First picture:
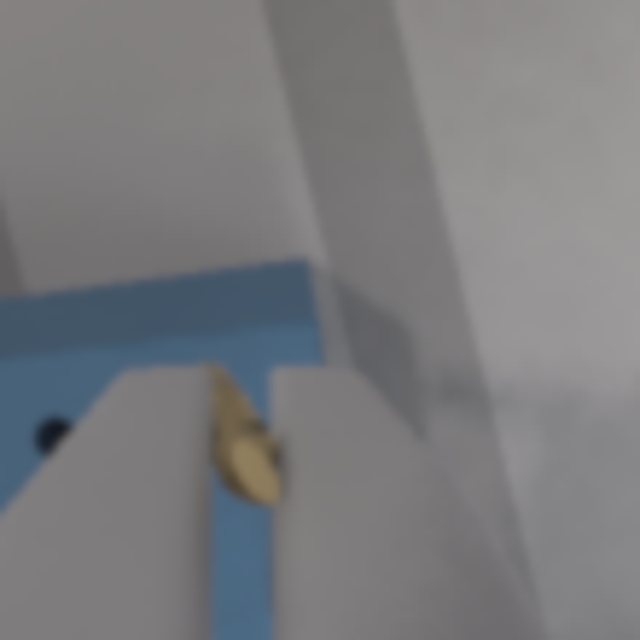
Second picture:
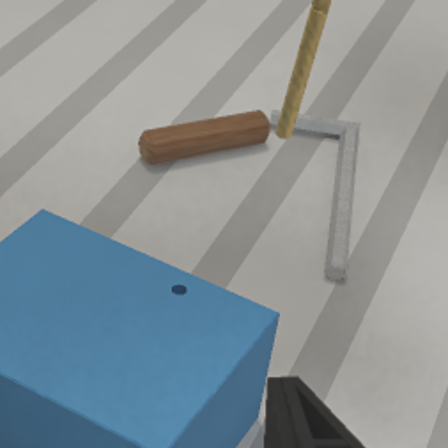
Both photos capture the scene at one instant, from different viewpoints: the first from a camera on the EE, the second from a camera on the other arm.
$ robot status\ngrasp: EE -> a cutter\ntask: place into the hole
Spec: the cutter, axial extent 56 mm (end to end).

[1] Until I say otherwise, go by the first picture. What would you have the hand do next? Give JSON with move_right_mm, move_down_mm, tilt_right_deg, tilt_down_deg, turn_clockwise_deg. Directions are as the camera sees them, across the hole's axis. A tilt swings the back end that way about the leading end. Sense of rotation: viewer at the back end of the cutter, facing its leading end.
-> {"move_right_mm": -13.3, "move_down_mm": 12.2, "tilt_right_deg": -3, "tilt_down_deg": 7, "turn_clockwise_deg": 0}
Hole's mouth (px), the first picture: [55, 438]
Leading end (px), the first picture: [208, 387]
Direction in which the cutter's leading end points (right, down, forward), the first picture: [-0.05, -0.08, 1.00]
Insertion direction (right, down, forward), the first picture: [0.00, -0.20, 0.98]
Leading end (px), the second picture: [282, 135]
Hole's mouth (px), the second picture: [179, 289]
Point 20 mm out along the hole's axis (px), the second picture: [185, 218]
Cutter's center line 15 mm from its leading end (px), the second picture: [303, 63]
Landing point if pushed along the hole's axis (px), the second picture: [255, 290]
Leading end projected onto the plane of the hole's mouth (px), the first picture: [214, 294]
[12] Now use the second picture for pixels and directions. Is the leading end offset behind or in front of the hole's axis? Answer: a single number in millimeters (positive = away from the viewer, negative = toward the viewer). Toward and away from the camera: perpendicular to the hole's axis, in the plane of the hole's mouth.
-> 3.3
